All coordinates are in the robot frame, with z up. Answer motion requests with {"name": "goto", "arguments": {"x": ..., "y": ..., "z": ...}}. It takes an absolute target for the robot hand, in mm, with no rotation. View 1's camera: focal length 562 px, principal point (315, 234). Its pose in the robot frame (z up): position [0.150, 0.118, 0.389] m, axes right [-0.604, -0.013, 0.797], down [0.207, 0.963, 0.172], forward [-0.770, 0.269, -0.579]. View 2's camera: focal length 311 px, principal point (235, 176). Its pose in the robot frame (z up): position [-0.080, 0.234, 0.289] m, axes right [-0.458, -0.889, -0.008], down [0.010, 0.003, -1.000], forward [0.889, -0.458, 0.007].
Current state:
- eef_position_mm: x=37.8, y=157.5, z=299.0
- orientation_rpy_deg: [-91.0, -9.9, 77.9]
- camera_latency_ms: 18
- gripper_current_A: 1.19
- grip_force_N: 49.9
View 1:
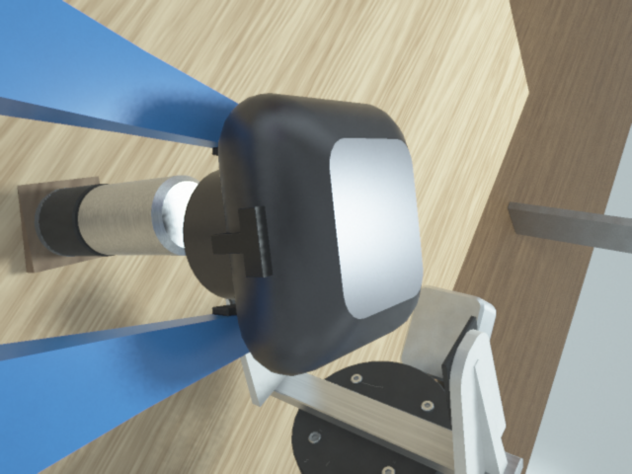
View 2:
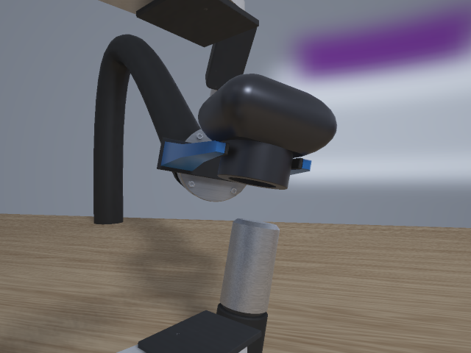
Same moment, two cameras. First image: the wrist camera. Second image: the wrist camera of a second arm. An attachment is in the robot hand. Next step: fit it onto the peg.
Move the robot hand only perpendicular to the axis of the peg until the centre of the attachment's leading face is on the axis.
{"name": "goto", "arguments": {"x": 36.7, "y": 152.1, "z": 297.9}}
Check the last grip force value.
49.9 N
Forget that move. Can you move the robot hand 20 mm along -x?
{"name": "goto", "arguments": {"x": 17.8, "y": 157.5, "z": 299.0}}
